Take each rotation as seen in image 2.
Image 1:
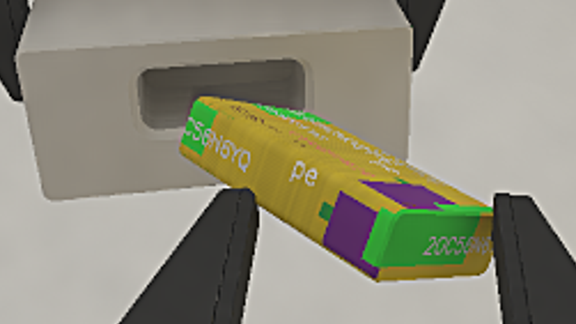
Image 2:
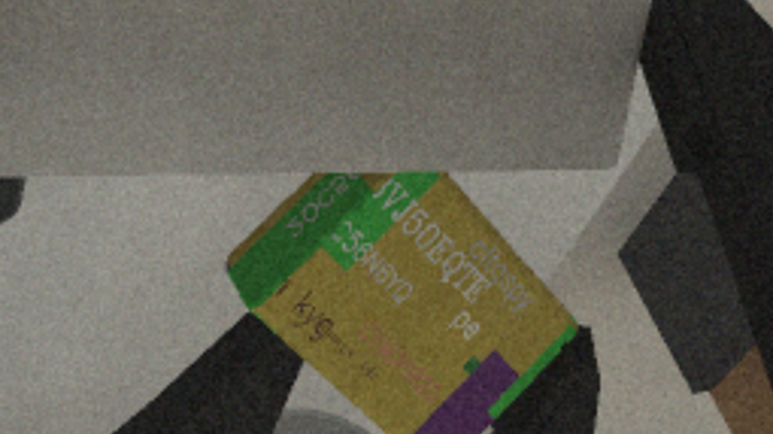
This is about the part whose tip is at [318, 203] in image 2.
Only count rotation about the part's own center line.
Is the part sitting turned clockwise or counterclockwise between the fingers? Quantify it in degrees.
counterclockwise, 27°
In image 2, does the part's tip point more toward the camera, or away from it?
toward
